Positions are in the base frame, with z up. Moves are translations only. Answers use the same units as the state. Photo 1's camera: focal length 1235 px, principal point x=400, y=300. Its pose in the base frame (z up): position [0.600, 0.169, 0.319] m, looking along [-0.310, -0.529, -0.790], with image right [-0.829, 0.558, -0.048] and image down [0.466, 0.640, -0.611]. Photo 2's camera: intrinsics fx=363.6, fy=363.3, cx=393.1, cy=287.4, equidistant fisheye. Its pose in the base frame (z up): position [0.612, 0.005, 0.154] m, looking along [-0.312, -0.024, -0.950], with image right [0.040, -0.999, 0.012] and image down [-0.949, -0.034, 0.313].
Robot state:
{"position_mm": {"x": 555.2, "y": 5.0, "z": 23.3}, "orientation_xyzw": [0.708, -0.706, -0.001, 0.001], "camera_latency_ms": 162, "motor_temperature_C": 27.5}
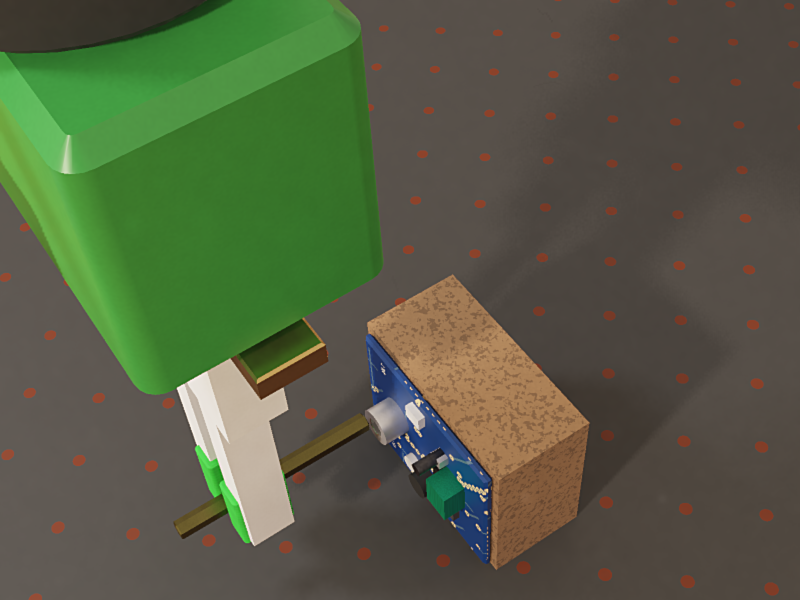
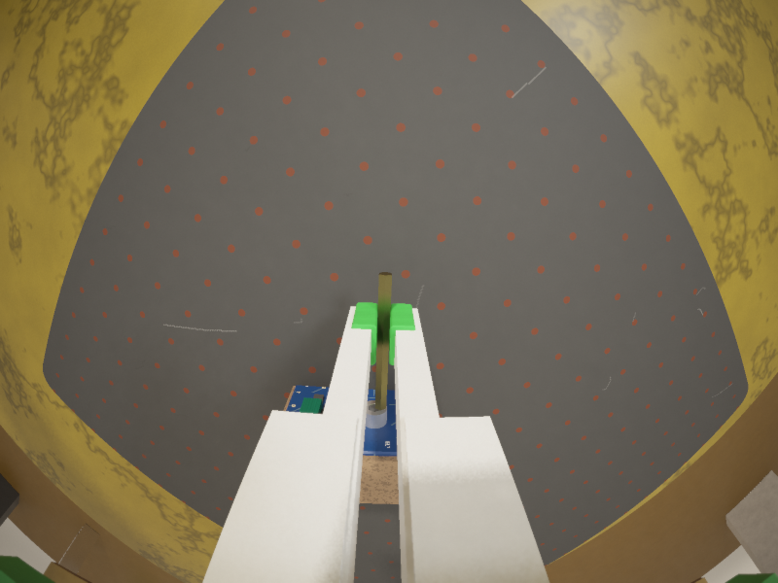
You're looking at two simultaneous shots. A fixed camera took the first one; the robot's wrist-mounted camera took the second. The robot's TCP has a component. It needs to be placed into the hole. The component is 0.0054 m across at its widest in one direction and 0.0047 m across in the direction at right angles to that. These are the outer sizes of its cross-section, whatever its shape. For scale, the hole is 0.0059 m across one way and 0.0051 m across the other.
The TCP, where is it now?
{"x": 555.2, "y": 5.0, "z": 23.3}
